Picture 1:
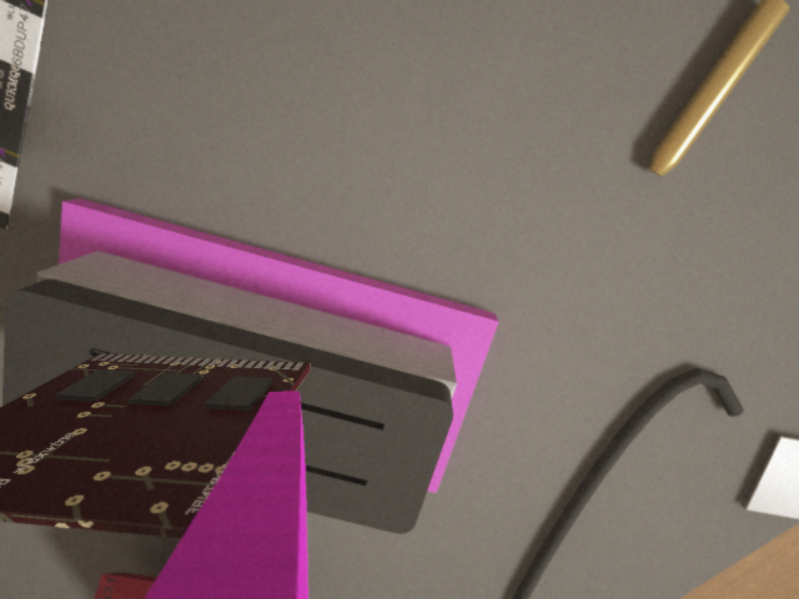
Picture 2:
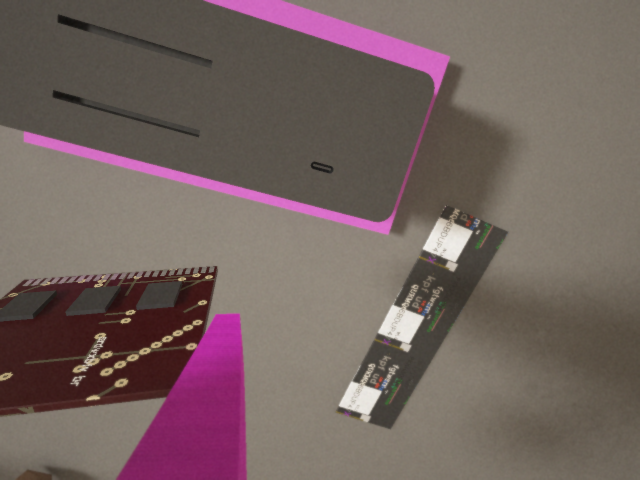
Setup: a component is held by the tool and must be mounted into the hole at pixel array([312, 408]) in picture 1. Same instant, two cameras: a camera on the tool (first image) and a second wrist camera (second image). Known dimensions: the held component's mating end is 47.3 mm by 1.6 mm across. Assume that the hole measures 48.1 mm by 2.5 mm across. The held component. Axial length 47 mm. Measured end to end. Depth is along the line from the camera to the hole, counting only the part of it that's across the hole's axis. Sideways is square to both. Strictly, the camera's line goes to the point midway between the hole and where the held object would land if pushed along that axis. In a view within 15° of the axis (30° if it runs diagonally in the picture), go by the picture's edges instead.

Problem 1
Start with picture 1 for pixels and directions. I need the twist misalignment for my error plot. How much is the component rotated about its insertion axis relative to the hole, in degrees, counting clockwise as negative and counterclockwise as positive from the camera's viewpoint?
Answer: 16°
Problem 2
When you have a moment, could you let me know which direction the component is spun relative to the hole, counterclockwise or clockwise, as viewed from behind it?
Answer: Counterclockwise
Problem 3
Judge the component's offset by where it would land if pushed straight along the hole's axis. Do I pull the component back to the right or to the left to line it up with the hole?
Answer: right
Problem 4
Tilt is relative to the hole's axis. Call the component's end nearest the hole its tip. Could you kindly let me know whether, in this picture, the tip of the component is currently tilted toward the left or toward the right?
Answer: The tip is tilted toward the right.
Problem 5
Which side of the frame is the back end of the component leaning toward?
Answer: Left
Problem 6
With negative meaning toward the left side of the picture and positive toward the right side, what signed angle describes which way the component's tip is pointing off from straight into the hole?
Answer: +6°
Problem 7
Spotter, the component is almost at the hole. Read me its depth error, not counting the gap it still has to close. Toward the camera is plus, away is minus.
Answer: +27 mm
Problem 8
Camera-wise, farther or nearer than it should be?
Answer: Nearer
